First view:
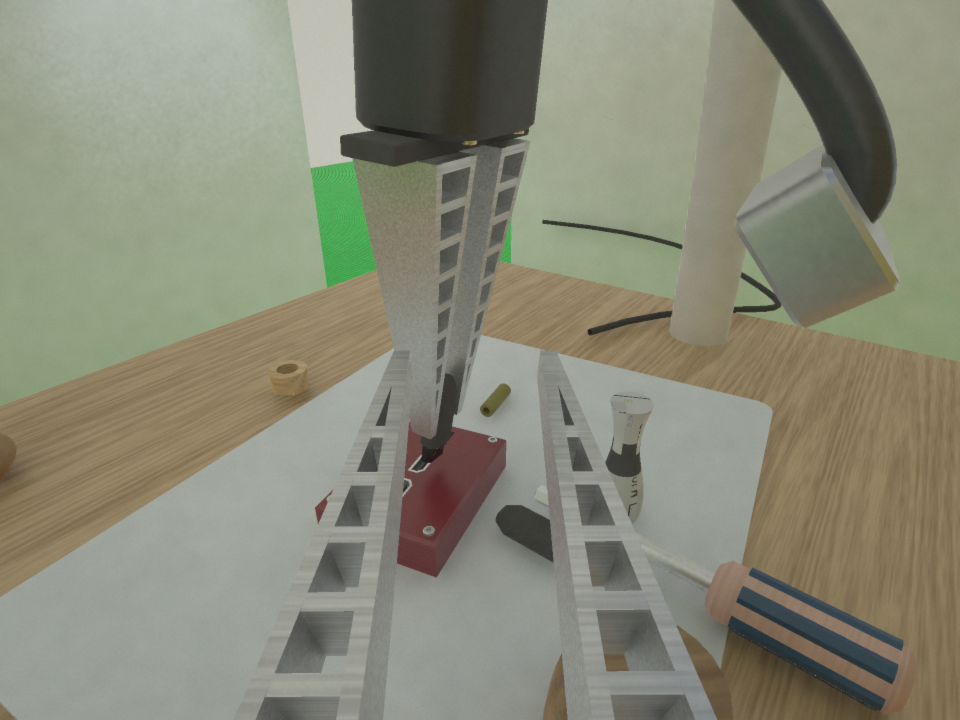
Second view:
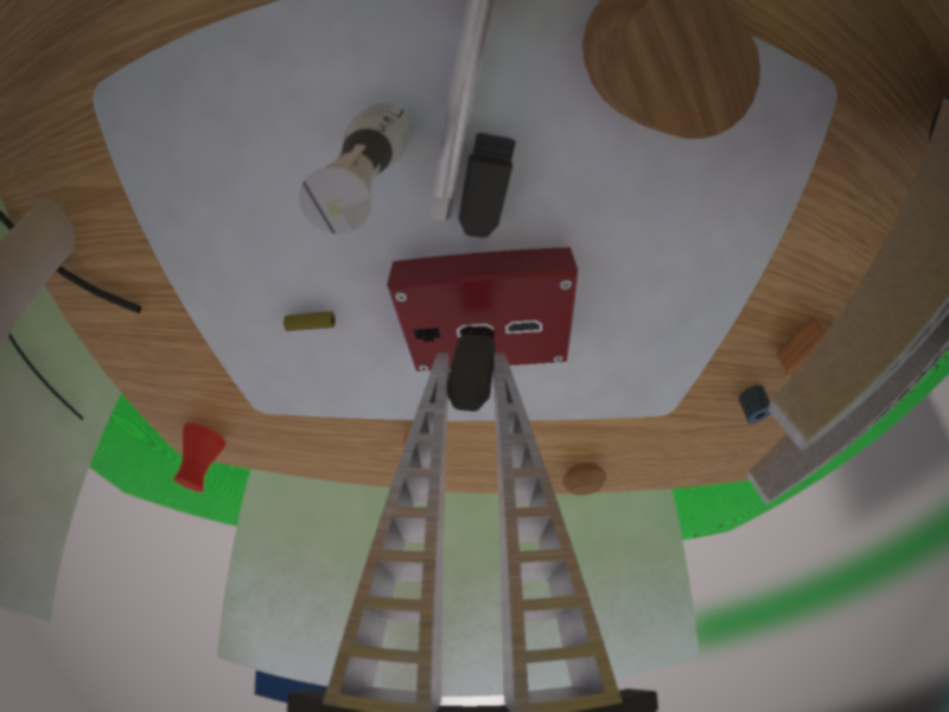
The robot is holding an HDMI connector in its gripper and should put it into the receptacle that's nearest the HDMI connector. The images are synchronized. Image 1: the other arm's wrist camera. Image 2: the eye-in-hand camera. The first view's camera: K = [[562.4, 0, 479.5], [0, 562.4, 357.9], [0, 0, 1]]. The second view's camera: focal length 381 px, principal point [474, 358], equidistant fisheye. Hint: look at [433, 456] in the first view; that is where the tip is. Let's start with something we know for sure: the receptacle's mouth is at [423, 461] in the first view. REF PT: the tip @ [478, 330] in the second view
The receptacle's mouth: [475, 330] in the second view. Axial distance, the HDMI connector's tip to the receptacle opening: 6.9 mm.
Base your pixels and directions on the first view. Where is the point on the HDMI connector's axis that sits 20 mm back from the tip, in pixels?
[438, 420]
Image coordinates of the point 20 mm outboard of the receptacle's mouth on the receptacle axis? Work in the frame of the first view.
[420, 427]
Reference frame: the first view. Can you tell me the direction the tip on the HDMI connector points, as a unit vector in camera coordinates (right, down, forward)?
[-0.15, 0.90, 0.41]
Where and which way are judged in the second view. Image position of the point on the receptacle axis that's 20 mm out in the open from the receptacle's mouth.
[475, 364]
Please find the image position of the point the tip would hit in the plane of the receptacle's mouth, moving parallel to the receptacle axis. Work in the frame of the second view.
[478, 318]
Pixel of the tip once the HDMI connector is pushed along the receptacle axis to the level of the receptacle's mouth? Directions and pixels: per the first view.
[433, 468]
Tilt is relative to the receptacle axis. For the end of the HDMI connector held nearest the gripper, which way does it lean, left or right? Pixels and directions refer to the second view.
left
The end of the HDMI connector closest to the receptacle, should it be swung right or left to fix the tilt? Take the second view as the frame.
It should be swung left.
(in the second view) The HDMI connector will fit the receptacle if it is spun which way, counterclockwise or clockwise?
counterclockwise
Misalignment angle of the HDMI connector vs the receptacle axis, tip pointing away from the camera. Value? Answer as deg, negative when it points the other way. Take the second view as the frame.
6.5
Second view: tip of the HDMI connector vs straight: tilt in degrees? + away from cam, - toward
+6.5°
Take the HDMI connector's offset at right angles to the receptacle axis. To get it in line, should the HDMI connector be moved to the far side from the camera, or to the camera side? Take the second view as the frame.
To the far side from the camera, 7 mm.
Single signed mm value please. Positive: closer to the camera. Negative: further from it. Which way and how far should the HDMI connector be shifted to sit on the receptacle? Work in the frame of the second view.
-7
